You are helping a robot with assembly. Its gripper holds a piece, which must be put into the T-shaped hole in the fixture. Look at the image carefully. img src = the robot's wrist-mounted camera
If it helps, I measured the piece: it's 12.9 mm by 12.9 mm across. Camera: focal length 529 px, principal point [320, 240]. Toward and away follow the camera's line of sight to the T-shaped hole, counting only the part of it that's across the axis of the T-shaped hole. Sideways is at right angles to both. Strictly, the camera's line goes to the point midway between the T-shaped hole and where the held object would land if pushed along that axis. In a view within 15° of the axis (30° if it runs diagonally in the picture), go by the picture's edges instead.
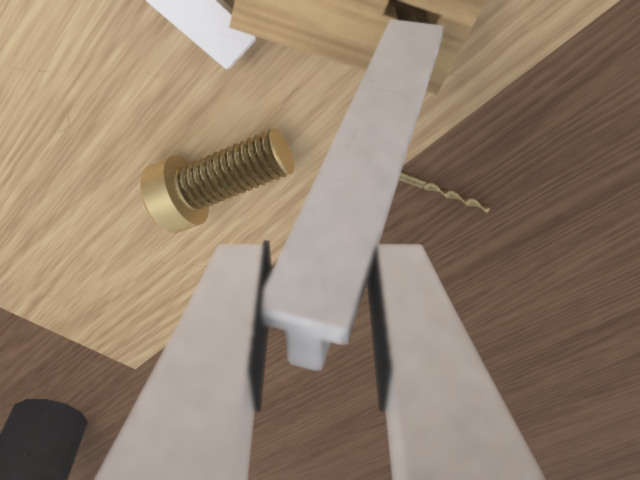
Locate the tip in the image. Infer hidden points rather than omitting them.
[414, 46]

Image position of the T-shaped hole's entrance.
[404, 33]

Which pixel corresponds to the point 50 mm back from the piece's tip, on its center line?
[367, 172]

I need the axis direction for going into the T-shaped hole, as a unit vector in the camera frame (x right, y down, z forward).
[0.01, -0.68, 0.73]

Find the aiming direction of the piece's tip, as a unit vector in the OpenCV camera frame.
[0.29, -0.71, 0.64]

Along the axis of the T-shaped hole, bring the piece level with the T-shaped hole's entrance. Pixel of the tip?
[412, 41]

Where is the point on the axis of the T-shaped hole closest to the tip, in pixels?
[405, 38]

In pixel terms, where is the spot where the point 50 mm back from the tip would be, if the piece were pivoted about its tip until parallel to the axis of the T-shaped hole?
[447, 160]

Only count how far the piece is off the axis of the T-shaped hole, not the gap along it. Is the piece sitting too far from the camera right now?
Yes

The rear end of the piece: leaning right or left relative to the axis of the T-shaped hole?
Left

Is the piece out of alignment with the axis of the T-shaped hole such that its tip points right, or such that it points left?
Right

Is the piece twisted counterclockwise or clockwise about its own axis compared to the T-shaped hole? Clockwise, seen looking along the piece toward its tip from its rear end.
Counterclockwise

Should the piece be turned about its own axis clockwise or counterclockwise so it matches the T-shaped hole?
Clockwise
